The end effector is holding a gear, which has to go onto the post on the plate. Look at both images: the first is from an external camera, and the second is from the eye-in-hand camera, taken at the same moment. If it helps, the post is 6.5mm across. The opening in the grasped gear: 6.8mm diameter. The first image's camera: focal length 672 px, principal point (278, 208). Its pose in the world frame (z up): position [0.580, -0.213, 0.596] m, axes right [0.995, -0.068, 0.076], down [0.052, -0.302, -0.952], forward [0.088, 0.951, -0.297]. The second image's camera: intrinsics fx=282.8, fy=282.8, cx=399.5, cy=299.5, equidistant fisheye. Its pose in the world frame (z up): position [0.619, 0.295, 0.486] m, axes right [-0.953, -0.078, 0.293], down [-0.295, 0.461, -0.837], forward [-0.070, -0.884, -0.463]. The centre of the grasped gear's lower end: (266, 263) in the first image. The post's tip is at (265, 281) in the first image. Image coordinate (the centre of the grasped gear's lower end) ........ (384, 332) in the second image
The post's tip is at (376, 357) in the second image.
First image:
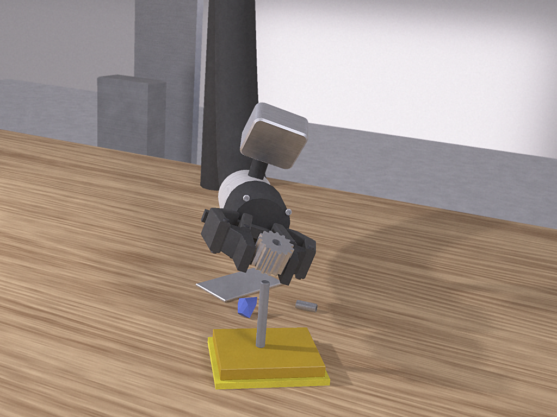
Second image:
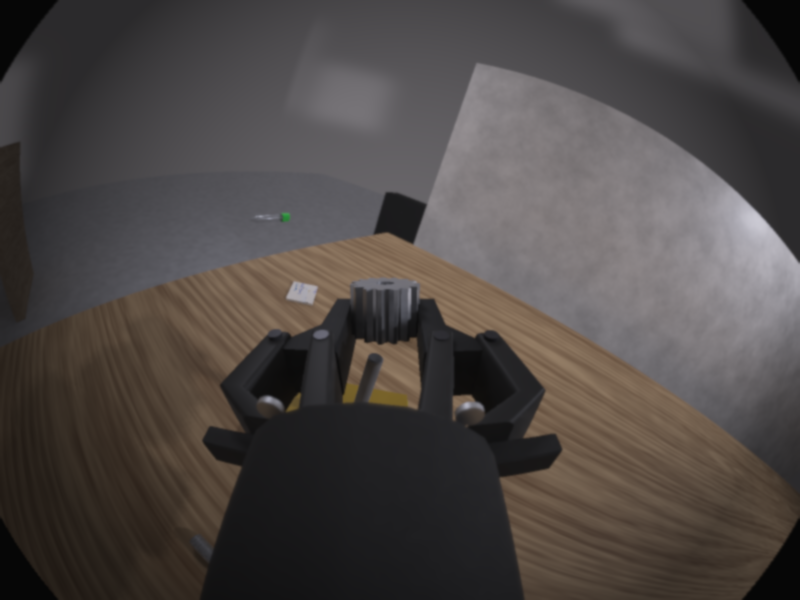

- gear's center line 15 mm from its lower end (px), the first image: (274, 246)
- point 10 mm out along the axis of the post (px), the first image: (266, 268)
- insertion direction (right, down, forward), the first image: [-0.08, 0.95, 0.30]
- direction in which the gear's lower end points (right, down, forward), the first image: [-0.37, 0.80, 0.48]
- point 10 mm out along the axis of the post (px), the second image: (382, 338)
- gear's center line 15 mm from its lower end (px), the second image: (384, 293)
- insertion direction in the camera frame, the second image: [-0.29, 0.84, 0.46]
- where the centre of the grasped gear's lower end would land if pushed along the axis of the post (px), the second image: (376, 357)
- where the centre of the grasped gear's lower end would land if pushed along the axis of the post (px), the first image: (265, 281)
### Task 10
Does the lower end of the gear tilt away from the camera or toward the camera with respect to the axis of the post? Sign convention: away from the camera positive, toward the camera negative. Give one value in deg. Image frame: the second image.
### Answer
-13
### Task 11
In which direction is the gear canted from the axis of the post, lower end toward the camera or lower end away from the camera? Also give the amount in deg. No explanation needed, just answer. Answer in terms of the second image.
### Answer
toward, 13°
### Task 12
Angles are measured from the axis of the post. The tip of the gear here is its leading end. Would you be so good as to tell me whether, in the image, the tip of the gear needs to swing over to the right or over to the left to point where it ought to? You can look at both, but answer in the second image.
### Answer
It needs to swing 18° over to the left.
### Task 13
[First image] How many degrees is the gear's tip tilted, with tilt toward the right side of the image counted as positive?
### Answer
-18°
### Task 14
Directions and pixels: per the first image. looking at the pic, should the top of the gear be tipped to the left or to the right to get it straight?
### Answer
left
